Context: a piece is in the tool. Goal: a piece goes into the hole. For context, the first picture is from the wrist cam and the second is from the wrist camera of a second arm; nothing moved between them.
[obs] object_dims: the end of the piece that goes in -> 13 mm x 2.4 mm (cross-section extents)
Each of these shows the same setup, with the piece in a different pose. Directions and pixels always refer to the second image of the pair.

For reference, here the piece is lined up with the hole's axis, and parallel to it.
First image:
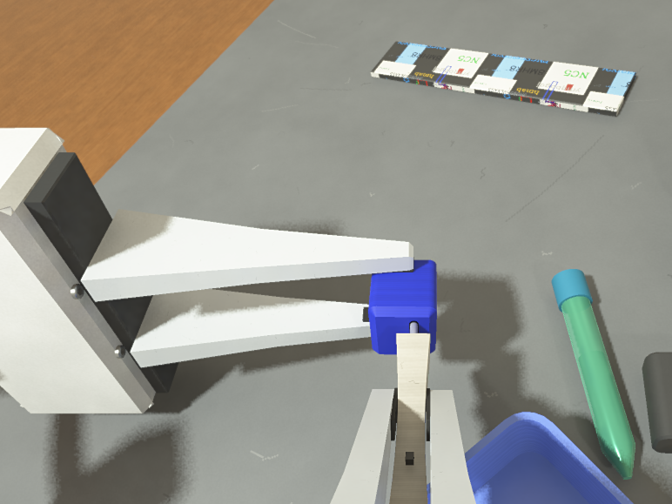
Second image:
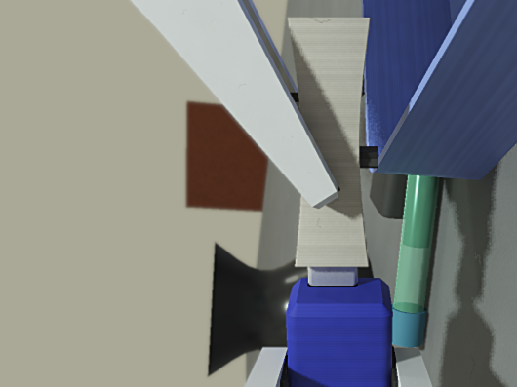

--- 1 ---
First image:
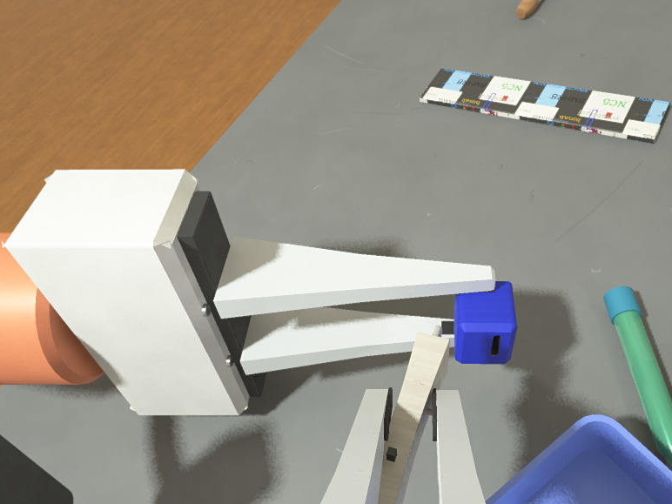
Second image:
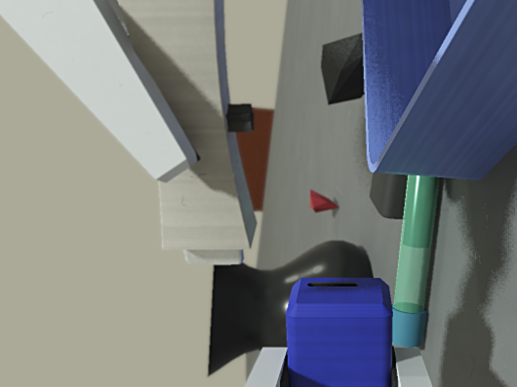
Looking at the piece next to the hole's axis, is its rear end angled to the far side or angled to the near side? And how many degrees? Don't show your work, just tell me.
15 deg to the near side
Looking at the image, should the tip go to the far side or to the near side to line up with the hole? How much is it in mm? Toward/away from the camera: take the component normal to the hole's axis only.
19 mm to the far side
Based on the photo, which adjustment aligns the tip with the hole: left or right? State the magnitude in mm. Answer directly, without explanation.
28 mm right
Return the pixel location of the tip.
[215, 261]

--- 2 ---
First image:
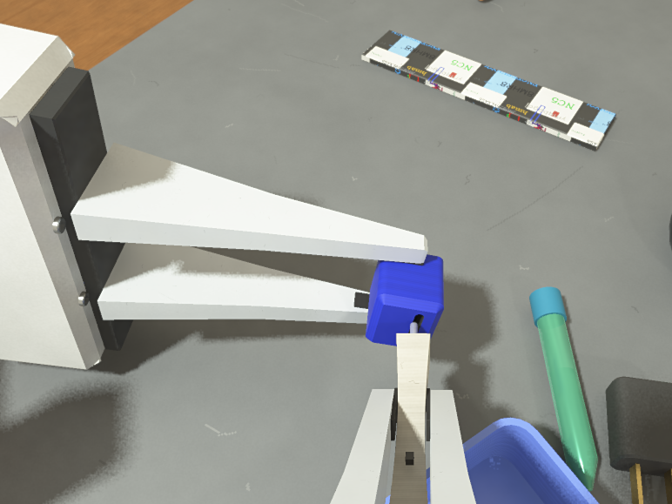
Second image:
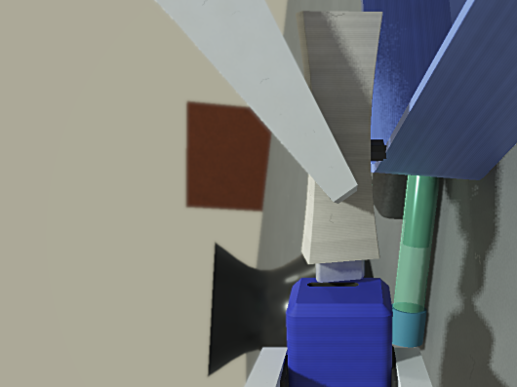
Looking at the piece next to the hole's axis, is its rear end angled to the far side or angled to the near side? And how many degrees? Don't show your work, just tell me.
0 deg
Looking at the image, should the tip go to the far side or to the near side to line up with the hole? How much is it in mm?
0 mm
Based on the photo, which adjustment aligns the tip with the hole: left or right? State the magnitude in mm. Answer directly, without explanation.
2 mm left
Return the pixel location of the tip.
[340, 279]
